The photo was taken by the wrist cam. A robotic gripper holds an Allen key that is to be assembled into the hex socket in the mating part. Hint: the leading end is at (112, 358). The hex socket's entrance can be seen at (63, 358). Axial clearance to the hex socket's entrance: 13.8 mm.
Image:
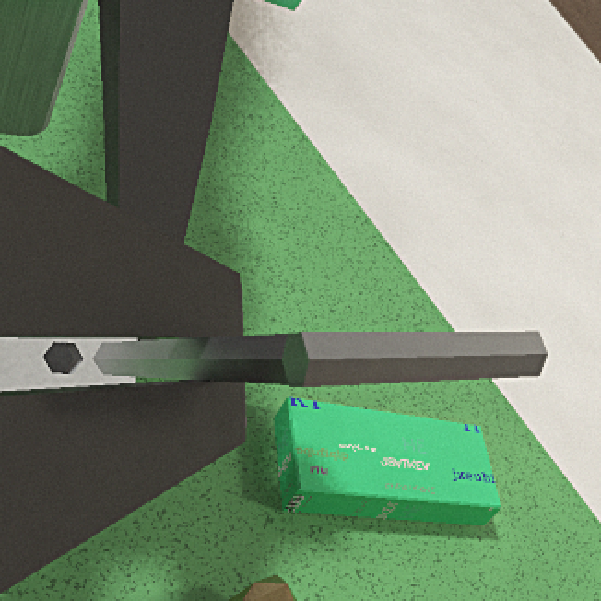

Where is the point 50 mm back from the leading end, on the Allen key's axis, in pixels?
(274, 358)
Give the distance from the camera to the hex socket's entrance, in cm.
14.0 cm
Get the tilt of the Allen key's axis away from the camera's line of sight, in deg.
14°
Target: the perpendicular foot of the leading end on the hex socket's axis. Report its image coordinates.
(89, 358)
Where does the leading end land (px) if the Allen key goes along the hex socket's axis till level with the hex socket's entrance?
(84, 358)
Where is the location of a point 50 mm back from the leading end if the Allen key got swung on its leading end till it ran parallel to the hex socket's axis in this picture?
(274, 358)
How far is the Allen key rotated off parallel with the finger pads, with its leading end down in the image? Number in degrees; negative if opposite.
0
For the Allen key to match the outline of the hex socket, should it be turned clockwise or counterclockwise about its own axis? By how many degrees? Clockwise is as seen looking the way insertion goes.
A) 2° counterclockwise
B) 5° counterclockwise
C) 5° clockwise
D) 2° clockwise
C
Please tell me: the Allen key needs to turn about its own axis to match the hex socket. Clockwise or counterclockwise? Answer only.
clockwise
